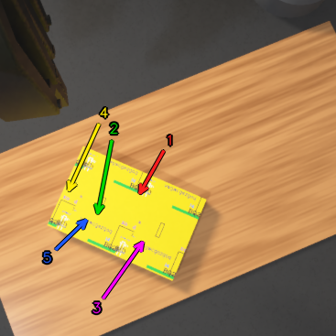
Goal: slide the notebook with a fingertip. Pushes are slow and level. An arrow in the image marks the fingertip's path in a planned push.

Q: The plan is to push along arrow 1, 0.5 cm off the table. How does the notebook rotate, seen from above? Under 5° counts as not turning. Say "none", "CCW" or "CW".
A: none
